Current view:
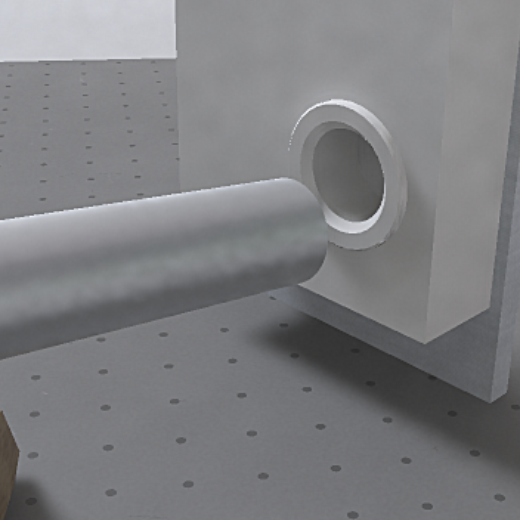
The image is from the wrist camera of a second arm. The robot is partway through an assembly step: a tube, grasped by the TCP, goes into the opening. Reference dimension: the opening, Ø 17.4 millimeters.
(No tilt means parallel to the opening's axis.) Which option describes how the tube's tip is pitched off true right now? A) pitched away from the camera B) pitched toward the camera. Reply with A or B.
A
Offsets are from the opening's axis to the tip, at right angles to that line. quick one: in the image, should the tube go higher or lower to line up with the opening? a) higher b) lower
a
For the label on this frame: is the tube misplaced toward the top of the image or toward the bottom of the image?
Bottom
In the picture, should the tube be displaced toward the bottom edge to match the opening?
No
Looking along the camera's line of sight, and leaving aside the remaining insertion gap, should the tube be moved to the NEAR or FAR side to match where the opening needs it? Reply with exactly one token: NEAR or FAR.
FAR
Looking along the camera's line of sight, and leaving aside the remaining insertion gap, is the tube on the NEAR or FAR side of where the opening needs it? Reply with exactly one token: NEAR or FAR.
NEAR
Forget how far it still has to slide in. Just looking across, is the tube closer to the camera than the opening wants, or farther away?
closer
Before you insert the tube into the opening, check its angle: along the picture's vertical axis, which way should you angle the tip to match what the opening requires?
Up
